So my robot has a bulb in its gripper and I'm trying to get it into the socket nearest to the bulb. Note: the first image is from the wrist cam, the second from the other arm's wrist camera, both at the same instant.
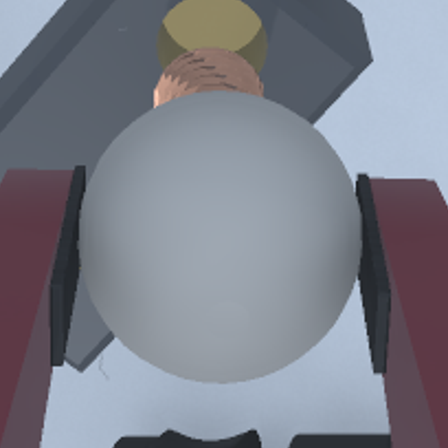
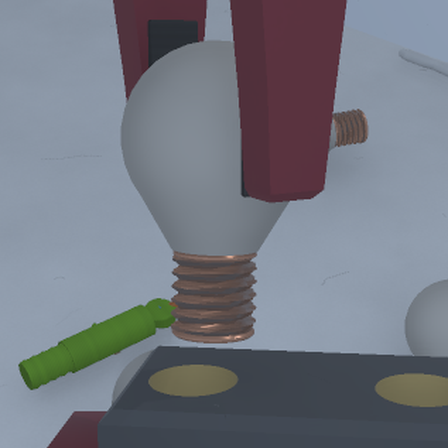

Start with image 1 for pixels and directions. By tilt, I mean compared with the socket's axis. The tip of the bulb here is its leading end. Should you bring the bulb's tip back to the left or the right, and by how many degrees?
The right, 3°
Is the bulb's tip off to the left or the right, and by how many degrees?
The left, 3°
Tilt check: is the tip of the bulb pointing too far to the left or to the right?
left
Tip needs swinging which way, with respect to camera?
Away from the camera.
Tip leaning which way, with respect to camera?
Toward the camera.
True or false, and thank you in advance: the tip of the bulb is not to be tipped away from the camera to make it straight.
False
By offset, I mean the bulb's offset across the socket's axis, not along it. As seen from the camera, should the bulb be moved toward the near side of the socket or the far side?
near
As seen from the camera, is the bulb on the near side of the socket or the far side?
far
